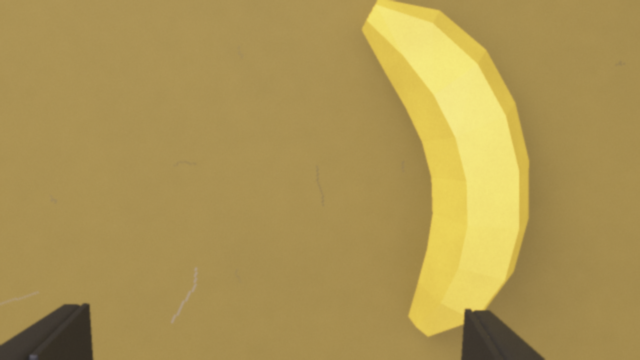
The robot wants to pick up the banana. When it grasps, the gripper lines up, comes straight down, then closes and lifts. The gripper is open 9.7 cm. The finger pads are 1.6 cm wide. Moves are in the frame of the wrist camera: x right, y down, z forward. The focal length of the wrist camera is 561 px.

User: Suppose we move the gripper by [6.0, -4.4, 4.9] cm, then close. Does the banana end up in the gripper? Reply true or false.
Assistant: true

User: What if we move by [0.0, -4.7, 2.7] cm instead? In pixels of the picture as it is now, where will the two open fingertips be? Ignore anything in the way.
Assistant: [127, 157] and [440, 162]

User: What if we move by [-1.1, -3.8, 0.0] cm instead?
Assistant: [49, 187] and [419, 192]

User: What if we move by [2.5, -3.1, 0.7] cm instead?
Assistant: [193, 213] and [547, 218]

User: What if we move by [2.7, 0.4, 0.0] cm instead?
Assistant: [195, 347] and [565, 352]

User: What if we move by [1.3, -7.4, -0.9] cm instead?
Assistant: [129, 42] and [523, 49]
